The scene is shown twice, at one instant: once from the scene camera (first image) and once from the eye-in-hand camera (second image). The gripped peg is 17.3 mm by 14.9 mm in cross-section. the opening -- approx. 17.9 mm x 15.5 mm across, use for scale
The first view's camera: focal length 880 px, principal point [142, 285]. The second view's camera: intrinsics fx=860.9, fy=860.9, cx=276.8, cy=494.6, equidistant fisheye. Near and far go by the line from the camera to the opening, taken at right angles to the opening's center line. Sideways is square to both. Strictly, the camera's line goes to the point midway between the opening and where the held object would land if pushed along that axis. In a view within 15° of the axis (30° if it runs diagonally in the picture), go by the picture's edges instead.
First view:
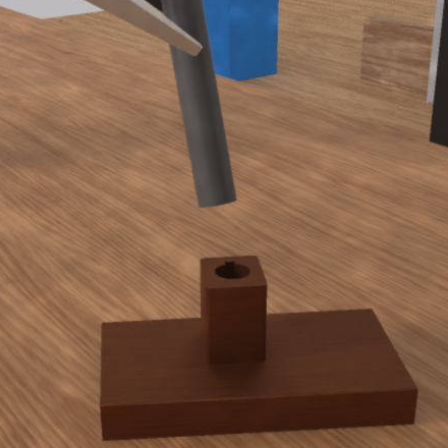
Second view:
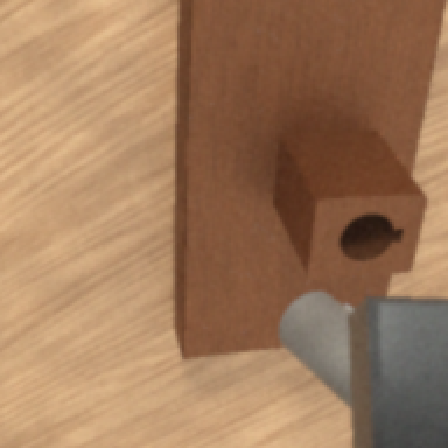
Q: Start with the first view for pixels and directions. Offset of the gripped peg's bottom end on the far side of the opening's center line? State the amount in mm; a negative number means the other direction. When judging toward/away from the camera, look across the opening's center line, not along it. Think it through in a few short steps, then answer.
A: The first view: tip at [217, 203], opening at [232, 271]
The second view: tip at [308, 322], opening at [367, 237]
Let g be the gap along the axis, d the offset away from the first view's camera, and s the offset to the right in the first view
s ≈ -6.0 mm
In the first view it looks 25.7 mm out along the axis: 0.9 g + 0.43 d = 25.7
In the second view it looks -19.9 mm across the axis (right is positive): 0.77 d - 0.64 s = -19.9
Solving: g = 43.3 mm, d = -30.8 mm
Answer: -30.8
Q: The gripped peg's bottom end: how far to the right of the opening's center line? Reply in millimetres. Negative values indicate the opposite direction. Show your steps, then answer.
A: Tip at [217, 203], opening at [232, 271]
Gap along the axis ≈ 43.3 mm
Pushed straight in, it lands at [218, 304]
Its miss has a component of 14.4 px to the left
Scale that way ≈ 2.41 px/mm
Offset = 14.4 / 2.41 = 6.0 mm
Answer: -6.0
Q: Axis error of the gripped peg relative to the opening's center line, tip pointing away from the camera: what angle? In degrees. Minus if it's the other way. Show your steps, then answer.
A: If it were straight, the gripped peg would be seen about 69° from end-on
It's seen about 84° from end-on
Its tail end leans 84 - 69 = 15° further from the camera, so its tip points nearer to the camera
Answer: -15
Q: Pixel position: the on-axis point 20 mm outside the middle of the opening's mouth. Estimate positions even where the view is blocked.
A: [232, 228]
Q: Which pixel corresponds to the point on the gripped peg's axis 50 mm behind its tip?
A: [194, 70]
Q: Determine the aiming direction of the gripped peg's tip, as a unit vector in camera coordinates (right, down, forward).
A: [0.19, 0.97, 0.18]
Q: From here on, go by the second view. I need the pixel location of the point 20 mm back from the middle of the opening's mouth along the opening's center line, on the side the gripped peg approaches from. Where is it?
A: [393, 282]
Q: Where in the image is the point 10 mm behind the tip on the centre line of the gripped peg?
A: [335, 345]
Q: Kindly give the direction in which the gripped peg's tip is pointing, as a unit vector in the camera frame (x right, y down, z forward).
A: [-0.51, -0.60, 0.61]
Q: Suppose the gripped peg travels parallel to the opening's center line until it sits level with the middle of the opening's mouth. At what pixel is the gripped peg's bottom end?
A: [259, 214]
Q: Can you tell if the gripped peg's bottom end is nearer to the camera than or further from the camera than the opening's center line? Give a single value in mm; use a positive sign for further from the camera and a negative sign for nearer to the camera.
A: -22.8
